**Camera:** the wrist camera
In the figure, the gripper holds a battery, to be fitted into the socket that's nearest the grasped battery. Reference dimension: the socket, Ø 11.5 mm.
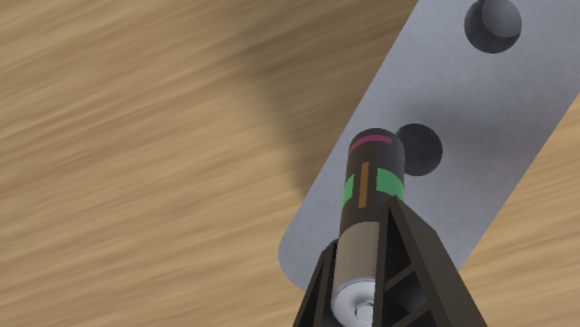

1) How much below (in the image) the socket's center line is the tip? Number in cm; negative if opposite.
-0.43
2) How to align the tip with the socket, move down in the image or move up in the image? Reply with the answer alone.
down
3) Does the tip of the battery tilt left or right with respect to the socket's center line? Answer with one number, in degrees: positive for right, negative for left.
-12
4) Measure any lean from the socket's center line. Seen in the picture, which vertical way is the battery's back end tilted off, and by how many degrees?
Down, 16°
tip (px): (376,151)
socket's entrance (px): (415,150)
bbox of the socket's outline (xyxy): [389, 123, 442, 176]
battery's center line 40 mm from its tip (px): (368,289)
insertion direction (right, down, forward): [0.24, -0.22, 0.95]
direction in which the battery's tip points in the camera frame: [0.03, -0.48, 0.88]
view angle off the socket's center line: 18°
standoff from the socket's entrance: 1.93 cm
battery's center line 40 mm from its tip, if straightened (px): (309,218)
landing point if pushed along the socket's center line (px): (398,129)
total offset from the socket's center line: 0.57 cm
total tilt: 20°
